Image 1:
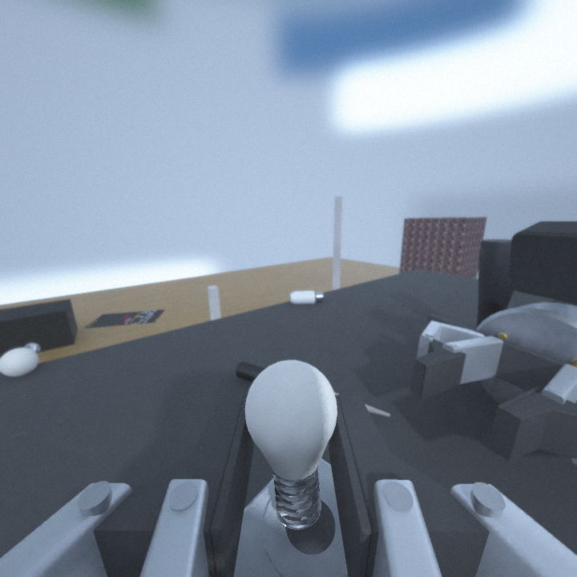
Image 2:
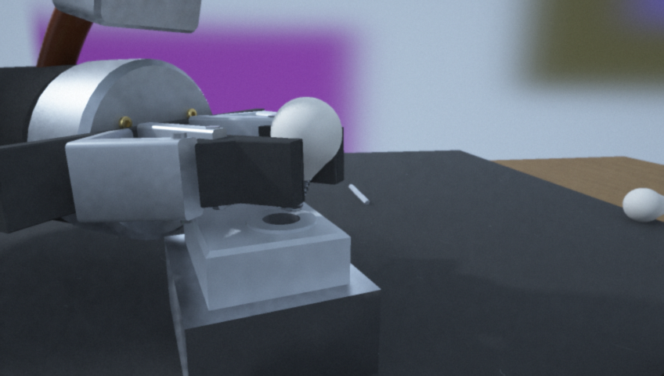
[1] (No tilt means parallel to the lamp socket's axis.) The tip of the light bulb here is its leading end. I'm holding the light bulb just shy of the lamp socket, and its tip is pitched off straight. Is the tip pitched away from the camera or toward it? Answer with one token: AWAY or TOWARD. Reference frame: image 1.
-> TOWARD
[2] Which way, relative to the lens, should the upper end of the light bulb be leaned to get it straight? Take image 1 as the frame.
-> Toward the lens
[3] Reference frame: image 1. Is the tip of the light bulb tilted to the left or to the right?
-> The tip is tilted to the right.
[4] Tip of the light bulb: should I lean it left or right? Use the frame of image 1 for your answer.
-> Left.
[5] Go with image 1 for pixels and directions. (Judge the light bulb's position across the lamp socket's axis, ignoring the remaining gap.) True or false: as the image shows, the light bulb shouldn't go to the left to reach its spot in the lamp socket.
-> True
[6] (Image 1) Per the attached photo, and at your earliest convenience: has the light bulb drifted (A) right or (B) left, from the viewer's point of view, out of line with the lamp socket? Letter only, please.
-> B
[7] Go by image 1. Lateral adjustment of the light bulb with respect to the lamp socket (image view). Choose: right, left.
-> Right
